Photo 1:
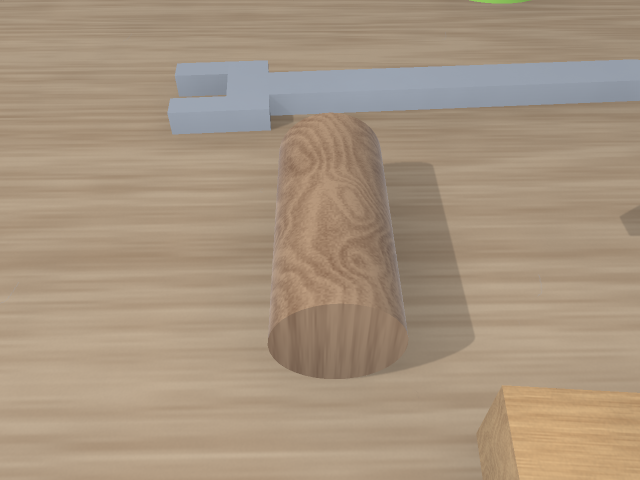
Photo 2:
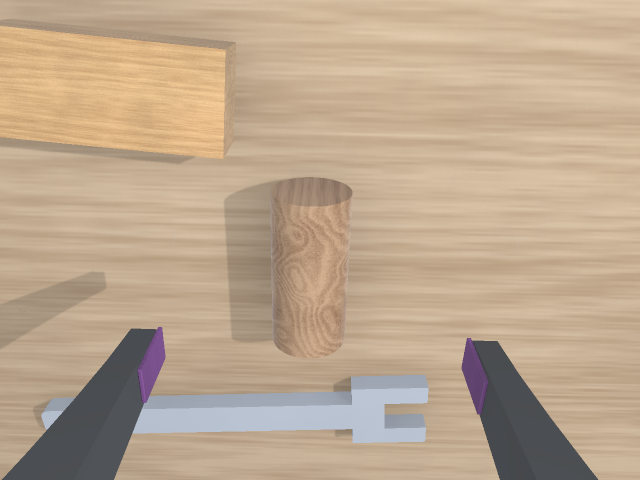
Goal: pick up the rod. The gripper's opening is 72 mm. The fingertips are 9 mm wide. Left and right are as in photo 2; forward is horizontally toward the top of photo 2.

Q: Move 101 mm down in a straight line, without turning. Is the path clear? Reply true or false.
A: true
